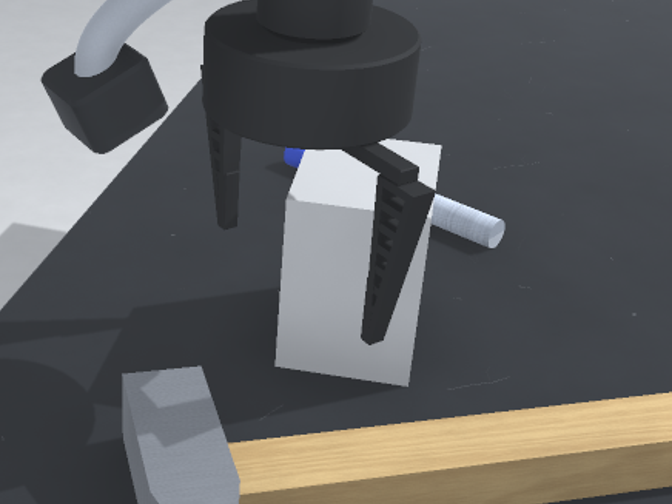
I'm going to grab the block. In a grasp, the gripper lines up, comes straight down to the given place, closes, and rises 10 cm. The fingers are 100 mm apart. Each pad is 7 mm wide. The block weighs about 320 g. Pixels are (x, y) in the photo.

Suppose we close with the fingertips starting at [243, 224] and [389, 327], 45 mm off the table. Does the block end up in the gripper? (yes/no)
no
